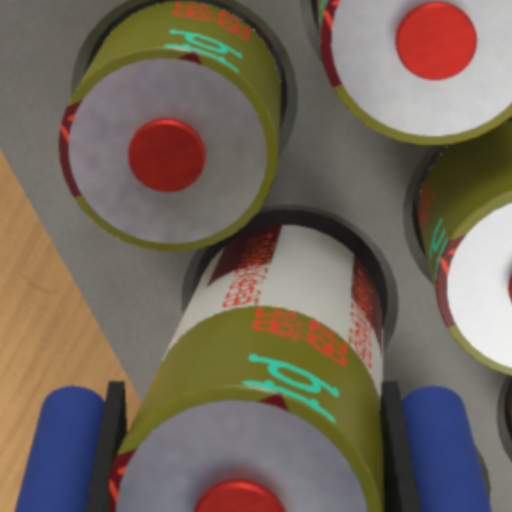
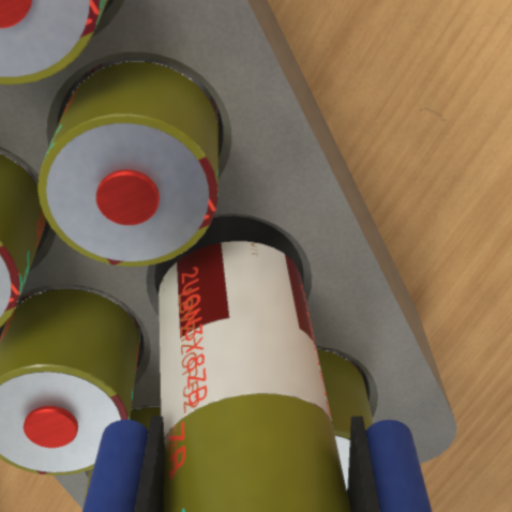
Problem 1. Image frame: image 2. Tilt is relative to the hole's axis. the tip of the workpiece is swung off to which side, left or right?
left

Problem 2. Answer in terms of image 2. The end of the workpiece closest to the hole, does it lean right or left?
It leans left.

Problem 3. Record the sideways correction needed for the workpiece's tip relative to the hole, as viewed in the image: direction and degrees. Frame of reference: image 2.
Right, 4°

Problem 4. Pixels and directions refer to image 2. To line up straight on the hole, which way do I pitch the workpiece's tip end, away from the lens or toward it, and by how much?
Away from the lens, 11°

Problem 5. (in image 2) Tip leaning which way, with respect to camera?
Toward the camera.
